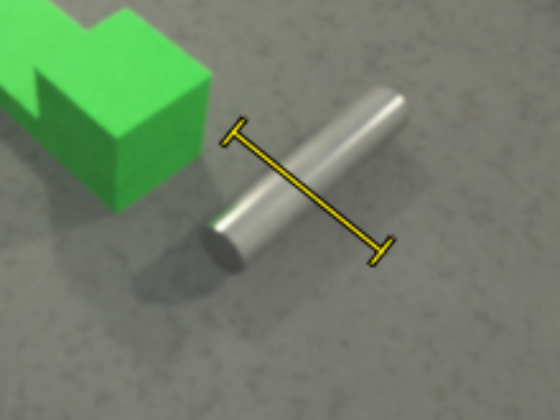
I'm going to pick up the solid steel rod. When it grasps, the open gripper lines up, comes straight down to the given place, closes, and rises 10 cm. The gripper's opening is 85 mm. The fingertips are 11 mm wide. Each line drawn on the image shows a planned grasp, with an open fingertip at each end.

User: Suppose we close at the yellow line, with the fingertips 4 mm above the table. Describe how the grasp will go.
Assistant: It's held firmly, and lifts cleanly.
